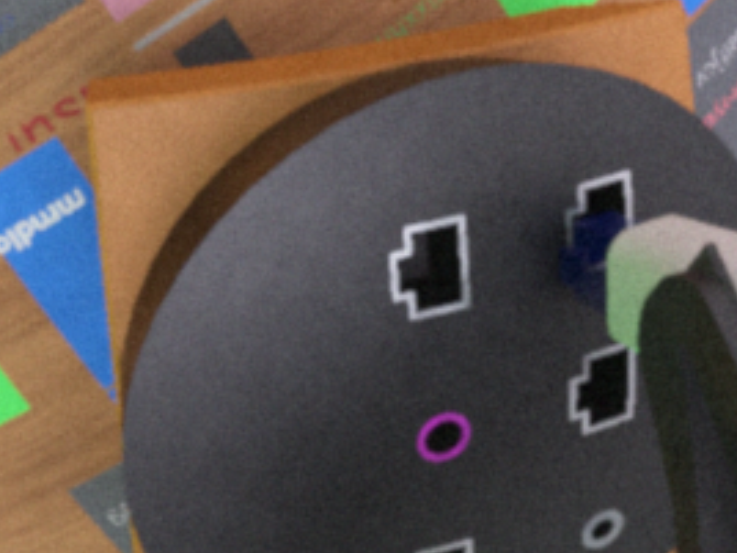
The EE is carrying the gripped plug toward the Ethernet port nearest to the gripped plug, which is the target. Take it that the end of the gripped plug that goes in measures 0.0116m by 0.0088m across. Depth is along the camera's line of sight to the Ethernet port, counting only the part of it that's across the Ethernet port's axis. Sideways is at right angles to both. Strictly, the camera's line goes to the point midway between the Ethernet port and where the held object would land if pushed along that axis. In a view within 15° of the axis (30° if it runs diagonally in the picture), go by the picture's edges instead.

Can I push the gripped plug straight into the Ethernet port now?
No. Shift the gripped plug 5.0 mm up in the image and 0.8 mm away from the camera. Then guide it straight in.

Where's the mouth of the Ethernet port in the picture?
(606, 222)

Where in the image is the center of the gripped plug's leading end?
(592, 254)

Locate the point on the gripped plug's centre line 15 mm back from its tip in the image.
(647, 278)

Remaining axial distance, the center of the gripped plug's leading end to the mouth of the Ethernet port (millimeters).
1.6 mm

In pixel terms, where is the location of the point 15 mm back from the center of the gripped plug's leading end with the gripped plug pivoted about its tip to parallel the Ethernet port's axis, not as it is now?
(647, 279)

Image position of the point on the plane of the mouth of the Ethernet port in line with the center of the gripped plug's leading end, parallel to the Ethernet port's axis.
(587, 252)

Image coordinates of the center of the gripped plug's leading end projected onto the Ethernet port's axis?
(612, 224)
